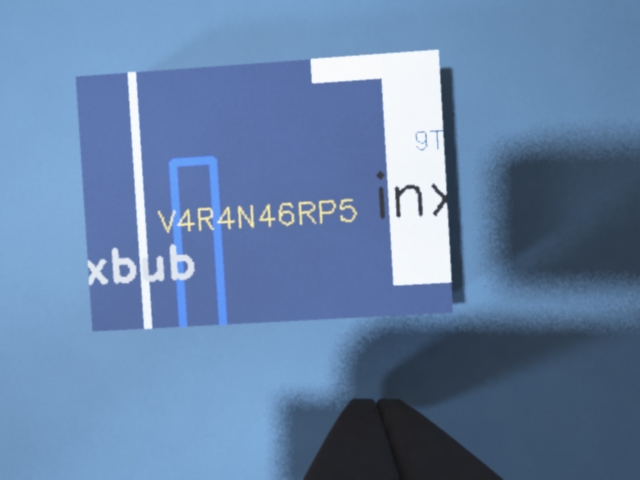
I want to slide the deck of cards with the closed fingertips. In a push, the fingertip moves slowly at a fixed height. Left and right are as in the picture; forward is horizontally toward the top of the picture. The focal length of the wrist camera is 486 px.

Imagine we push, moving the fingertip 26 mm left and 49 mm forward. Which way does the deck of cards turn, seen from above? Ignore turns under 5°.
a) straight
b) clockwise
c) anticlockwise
a

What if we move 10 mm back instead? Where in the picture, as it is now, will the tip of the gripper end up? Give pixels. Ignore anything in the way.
[375, 451]

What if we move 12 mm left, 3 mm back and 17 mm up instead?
[329, 452]
